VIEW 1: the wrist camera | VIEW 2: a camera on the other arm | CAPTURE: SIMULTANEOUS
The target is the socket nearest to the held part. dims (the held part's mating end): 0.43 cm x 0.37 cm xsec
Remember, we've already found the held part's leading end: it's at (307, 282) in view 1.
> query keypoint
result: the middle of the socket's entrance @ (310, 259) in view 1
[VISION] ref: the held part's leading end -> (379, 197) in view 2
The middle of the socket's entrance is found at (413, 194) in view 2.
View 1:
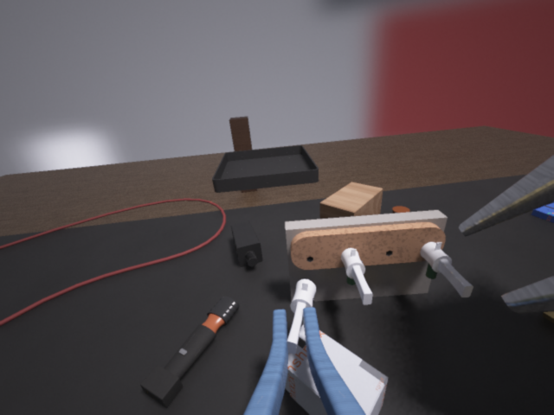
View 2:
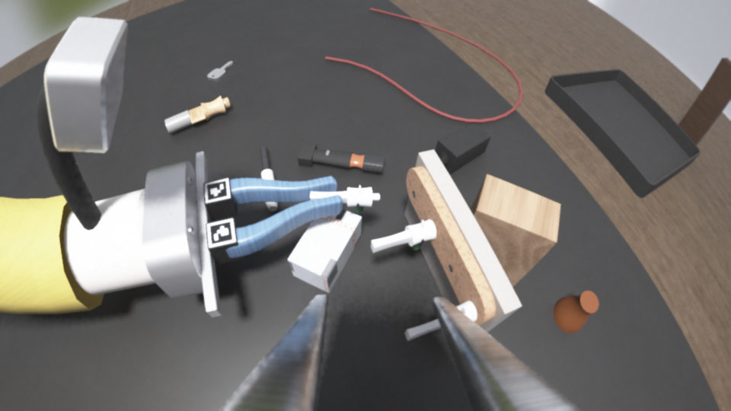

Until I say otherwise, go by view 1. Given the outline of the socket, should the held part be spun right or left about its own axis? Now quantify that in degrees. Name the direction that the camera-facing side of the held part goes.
Can't tell exactly from this view: somewhere between 35 degrees left and 11 degrees right. I'd look again from closer, or from another side.
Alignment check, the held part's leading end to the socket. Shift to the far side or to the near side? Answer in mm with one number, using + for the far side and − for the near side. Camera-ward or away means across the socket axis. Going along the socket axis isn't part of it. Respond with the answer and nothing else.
+1.1
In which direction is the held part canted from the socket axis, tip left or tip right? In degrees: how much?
16 degrees right
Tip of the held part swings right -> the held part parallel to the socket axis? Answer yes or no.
no
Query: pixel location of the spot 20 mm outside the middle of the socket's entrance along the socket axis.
(314, 280)
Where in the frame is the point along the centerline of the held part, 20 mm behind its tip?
(300, 309)
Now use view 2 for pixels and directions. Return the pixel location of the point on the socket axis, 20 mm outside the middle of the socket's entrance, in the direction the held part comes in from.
(383, 202)
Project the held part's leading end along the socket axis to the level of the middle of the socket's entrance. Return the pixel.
(411, 188)
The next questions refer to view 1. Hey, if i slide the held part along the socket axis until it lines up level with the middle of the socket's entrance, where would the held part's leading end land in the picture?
(303, 258)
